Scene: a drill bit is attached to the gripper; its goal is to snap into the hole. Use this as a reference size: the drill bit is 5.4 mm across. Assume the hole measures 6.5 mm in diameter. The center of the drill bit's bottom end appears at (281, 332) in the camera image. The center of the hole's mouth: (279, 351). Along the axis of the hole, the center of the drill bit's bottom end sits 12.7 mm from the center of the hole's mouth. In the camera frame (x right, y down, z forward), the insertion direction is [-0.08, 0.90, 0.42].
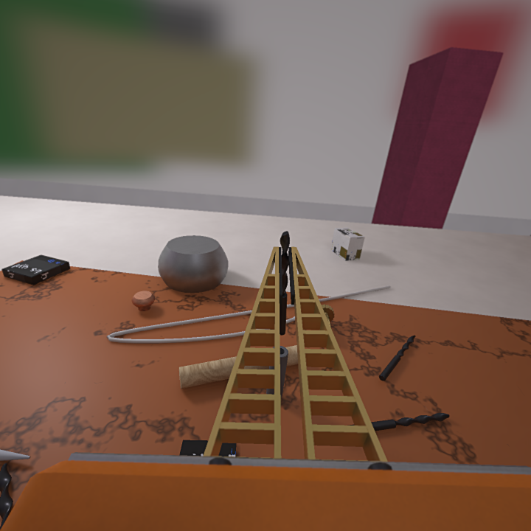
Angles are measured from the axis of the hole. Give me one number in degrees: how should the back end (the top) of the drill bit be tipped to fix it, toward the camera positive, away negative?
-11°
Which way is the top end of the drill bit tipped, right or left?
It's tipped left.
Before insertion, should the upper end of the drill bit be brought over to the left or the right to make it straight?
right
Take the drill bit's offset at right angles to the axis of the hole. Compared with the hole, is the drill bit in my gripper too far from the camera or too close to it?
It's too far from the camera.
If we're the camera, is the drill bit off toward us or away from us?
away from us
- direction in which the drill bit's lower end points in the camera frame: [0.01, 0.81, 0.59]
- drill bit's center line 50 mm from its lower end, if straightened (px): (290, 264)
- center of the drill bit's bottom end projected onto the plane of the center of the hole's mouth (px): (279, 347)
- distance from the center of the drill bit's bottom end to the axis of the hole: 3 mm
